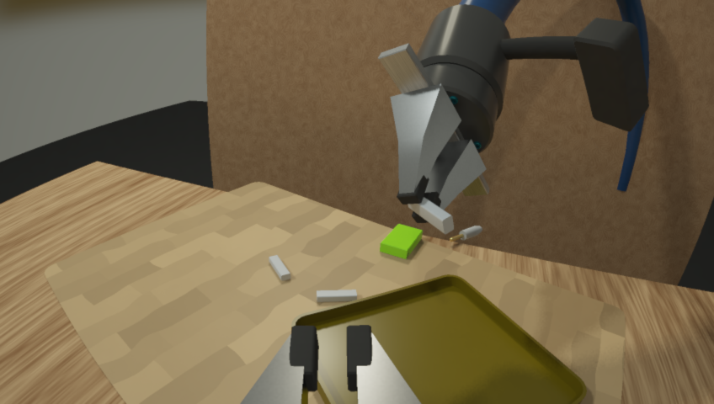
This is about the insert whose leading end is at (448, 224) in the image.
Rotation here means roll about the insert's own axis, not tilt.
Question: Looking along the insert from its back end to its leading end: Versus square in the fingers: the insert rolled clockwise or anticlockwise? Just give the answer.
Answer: Anticlockwise
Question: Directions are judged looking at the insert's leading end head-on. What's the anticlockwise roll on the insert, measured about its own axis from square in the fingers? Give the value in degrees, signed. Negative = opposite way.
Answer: -21
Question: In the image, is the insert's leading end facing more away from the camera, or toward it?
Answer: Toward
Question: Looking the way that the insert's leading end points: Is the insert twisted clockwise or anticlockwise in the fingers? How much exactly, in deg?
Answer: 21 degrees anticlockwise
